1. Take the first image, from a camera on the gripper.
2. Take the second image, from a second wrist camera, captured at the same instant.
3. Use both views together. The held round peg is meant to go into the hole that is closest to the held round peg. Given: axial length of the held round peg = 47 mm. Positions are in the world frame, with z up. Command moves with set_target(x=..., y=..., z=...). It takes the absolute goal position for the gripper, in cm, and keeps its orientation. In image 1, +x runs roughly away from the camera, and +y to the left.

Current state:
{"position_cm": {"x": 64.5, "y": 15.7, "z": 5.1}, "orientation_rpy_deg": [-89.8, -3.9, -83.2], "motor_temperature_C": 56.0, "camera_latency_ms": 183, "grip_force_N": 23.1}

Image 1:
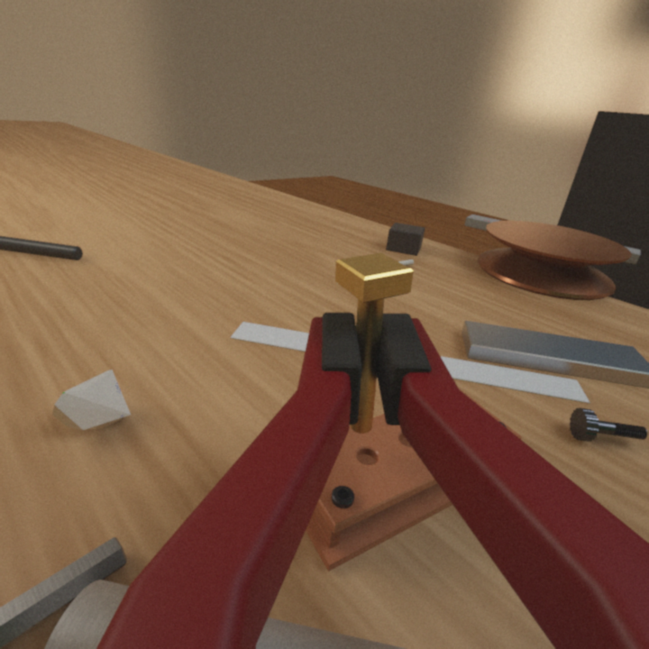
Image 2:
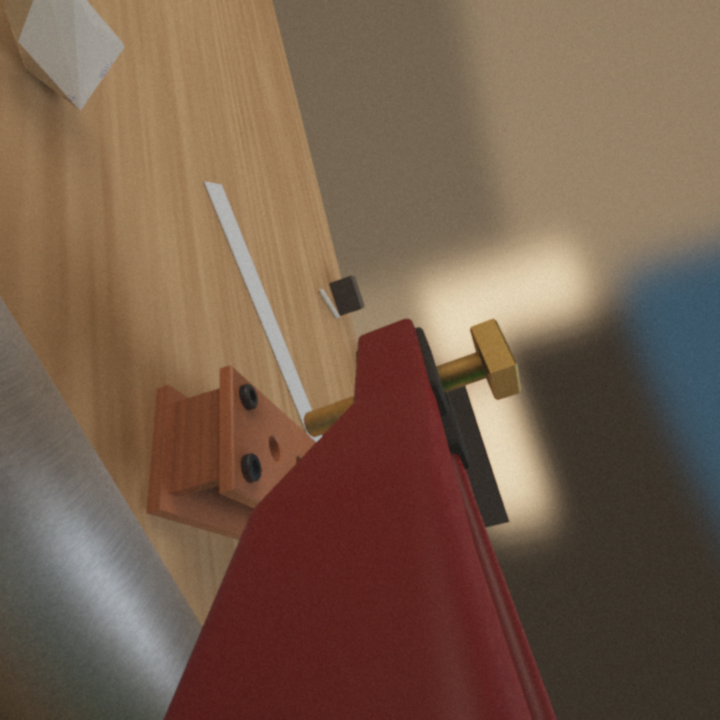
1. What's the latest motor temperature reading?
56.0 C
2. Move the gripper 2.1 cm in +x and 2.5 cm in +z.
set_target(x=66.6, y=15.7, z=7.6)
